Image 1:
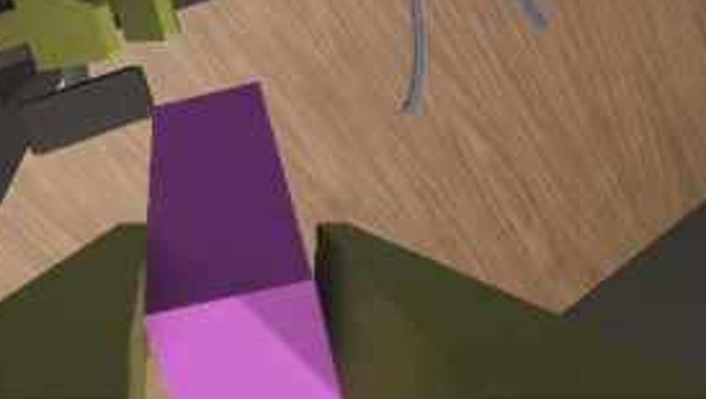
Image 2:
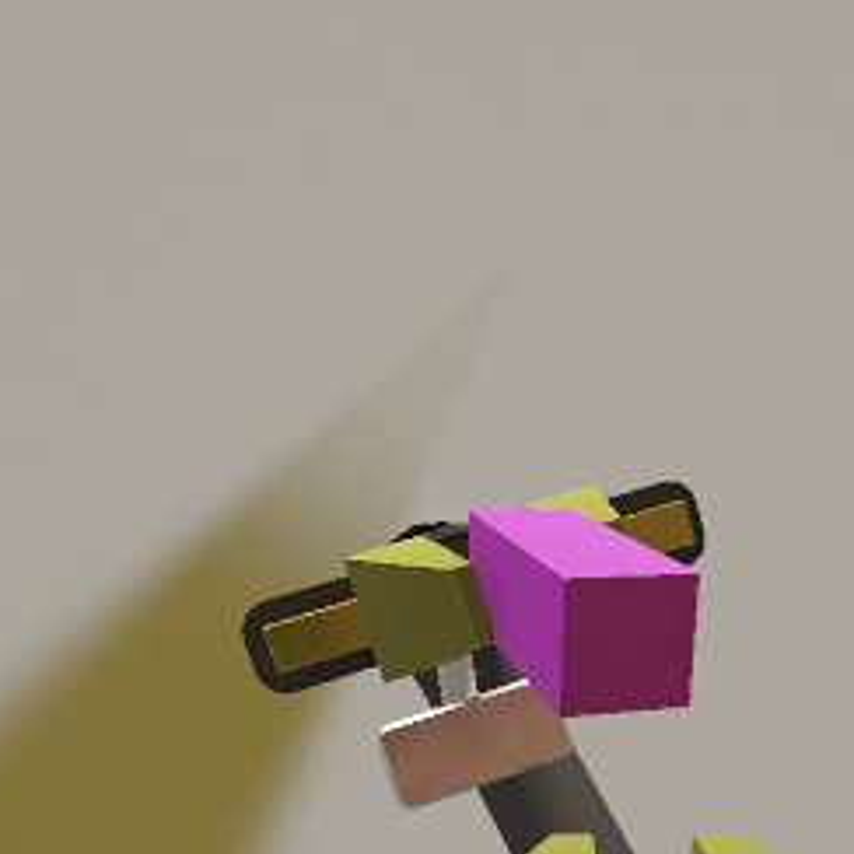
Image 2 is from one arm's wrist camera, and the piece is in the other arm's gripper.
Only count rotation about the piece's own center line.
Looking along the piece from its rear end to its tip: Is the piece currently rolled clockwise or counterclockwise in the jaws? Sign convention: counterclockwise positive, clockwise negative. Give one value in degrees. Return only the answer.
15.0
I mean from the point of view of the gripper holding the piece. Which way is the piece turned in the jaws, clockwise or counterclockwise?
counterclockwise
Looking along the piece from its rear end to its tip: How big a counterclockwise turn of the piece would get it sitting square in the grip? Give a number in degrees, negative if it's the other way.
-15.0
